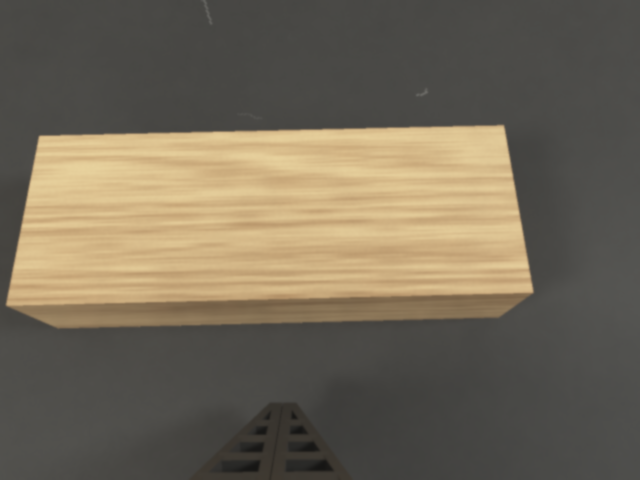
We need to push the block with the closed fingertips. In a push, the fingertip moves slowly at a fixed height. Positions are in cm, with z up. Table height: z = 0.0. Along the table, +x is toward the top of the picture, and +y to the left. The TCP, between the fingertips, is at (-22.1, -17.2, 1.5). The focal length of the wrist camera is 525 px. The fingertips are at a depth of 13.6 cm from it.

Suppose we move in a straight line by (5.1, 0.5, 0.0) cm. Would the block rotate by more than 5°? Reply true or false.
false

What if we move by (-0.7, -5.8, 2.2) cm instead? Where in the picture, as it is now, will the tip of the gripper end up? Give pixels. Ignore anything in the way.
(545, 446)

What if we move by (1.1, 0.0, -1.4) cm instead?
(287, 378)

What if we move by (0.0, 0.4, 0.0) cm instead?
(269, 417)

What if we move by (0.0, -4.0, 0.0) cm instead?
(437, 416)
